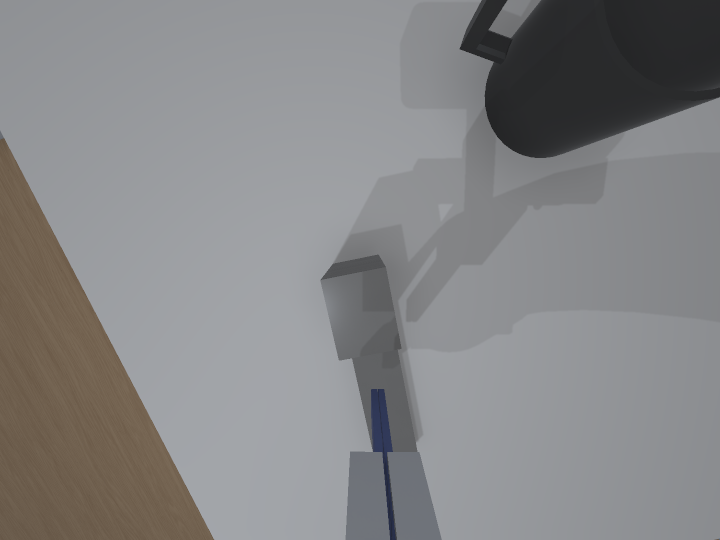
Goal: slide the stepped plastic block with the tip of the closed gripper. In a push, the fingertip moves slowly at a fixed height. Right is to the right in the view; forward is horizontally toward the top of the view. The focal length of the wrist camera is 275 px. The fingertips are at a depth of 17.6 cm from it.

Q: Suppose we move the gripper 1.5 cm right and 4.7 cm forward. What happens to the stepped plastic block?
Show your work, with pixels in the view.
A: The push goes from (377, 400) to (403, 330).
In the view, it goes mostly up.
The center of mass is at (368, 330). Projected to the push's height, it's at (369, 346).
The push's line passes right of the center of mass.
Pushing up, right of the center of mass, turns it counterclockwise.
Answer: It slides, and turns counterclockwise by about 10° (seen from above).

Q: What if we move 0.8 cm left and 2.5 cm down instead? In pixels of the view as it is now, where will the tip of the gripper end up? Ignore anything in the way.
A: (365, 378)

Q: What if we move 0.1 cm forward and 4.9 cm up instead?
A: (383, 464)

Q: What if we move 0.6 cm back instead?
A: (377, 409)

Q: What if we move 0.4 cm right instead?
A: (383, 400)
